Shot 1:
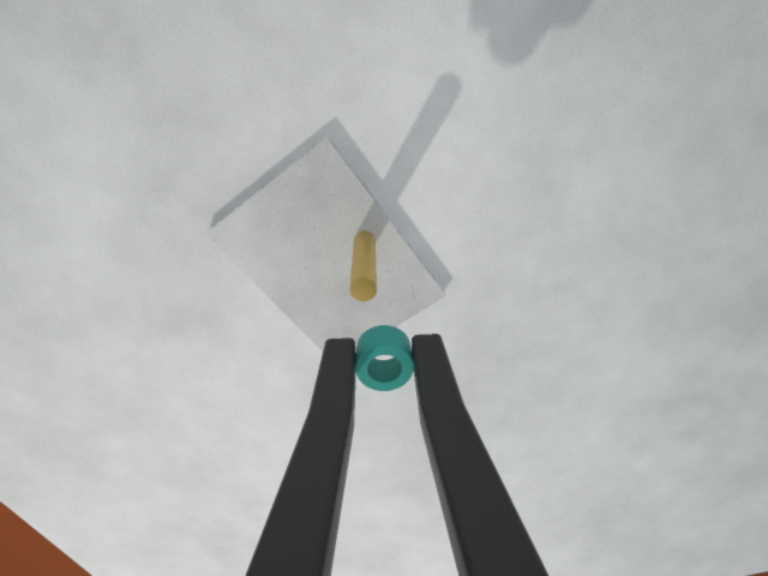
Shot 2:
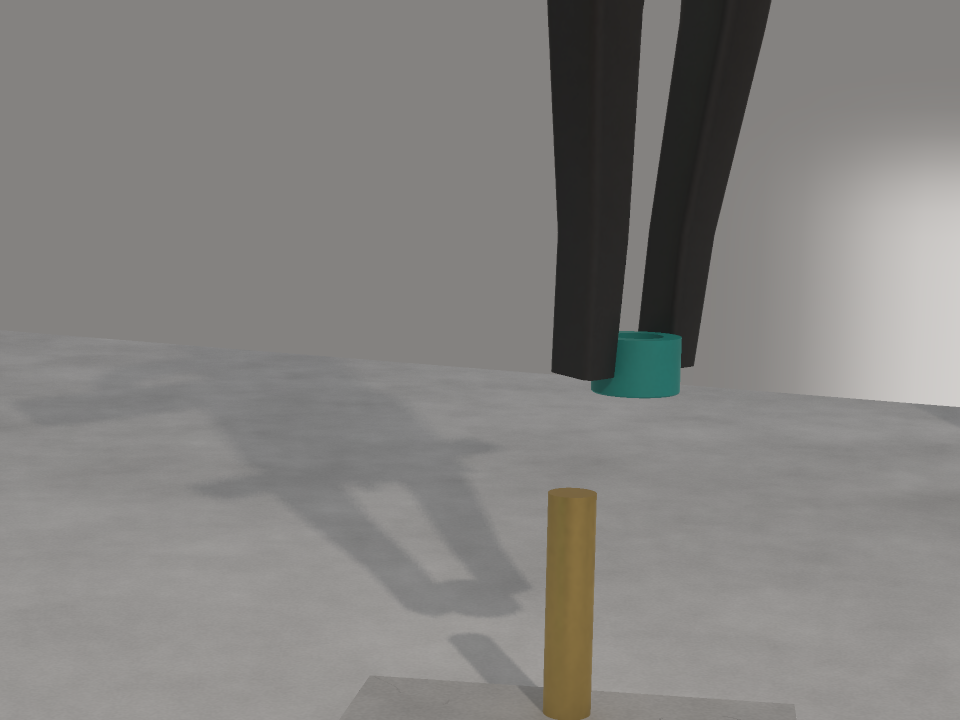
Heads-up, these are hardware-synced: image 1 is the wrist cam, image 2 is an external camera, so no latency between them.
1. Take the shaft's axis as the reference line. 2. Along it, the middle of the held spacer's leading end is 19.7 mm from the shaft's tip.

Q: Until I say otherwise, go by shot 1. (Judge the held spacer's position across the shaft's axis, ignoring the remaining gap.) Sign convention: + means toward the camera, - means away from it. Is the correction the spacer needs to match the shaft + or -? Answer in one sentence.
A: The correction is +.
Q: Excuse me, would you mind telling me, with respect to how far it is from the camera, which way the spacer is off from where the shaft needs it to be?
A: Too far from the camera
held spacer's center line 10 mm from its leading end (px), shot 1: [384, 368]
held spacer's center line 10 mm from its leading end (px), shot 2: [636, 338]
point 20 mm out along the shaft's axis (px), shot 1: [362, 322]
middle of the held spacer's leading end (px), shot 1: [383, 347]
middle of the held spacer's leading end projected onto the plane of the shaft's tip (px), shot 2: [631, 496]
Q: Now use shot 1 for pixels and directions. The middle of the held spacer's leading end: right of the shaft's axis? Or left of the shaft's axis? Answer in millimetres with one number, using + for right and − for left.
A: +6
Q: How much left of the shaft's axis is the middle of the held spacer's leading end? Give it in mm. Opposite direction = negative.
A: -6
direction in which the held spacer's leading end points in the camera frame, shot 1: [-0.03, -0.48, 0.88]
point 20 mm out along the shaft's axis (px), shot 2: [575, 387]
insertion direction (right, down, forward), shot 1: [-0.03, -0.48, 0.88]
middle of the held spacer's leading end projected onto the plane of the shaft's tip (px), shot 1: [382, 312]
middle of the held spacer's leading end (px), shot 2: [635, 391]
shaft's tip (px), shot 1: [363, 289]
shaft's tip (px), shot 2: [572, 492]
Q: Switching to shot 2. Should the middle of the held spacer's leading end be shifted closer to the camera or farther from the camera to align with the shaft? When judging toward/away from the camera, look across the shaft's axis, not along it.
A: farther
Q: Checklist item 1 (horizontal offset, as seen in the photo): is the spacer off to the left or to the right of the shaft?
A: Right
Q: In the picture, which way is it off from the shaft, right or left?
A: right
